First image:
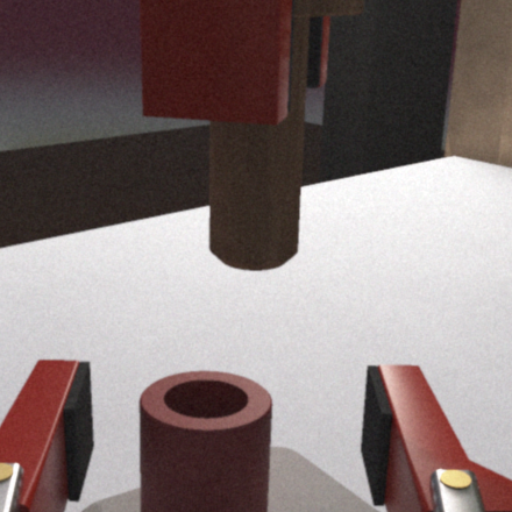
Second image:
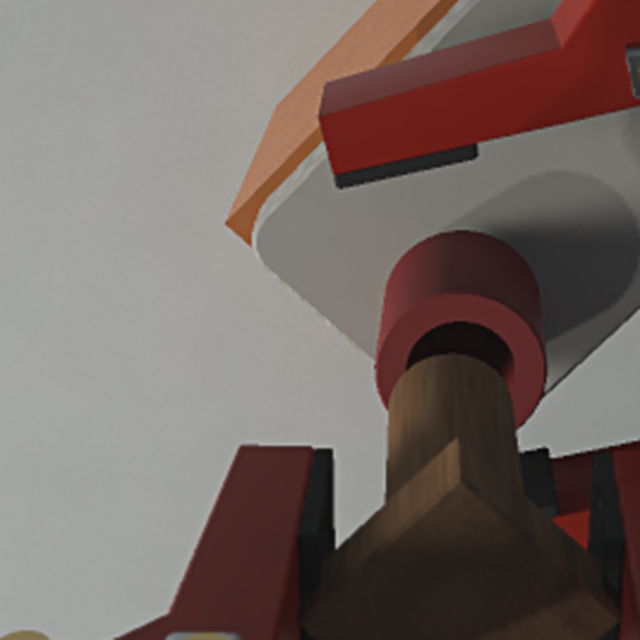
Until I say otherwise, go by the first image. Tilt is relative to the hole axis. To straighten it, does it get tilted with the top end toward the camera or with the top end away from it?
Top away
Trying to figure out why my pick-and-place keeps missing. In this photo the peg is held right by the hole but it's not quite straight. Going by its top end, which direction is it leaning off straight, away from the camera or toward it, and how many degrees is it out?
Toward the camera, 2°
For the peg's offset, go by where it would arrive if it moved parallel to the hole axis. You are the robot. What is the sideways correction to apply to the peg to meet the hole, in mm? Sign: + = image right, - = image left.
-8 mm
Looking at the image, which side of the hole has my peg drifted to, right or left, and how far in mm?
Right, 8 mm
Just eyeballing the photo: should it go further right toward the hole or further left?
It should go further left.
